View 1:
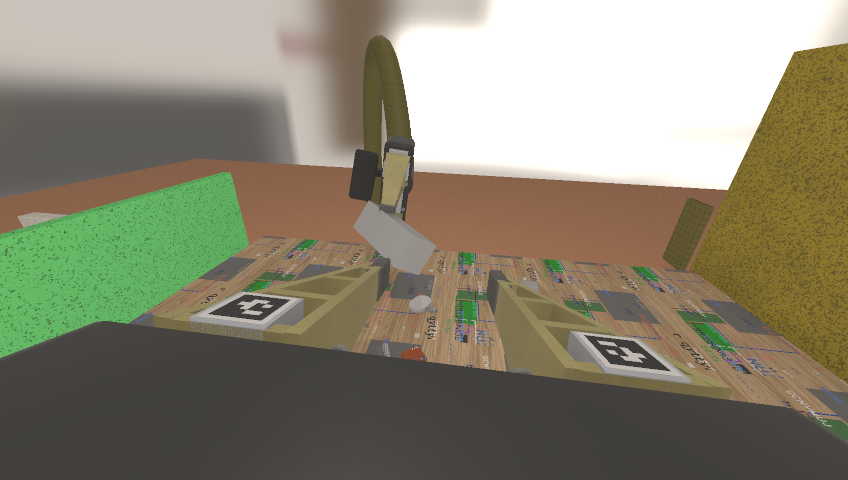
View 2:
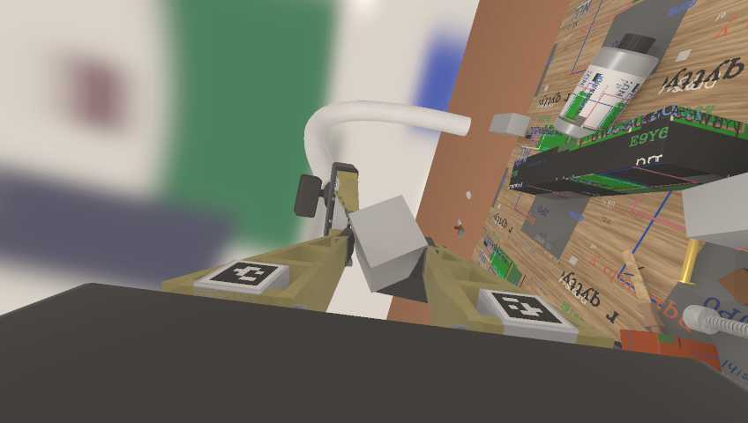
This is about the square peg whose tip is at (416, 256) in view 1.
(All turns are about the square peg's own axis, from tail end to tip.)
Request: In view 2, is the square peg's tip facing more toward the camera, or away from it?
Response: away
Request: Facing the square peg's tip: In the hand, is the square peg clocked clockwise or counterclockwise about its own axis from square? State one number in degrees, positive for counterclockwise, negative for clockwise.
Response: -30
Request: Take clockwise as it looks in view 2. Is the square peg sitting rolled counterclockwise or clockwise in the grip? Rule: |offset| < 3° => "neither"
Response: counterclockwise
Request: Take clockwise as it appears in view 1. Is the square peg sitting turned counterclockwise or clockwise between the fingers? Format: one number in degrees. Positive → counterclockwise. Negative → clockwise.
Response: -30
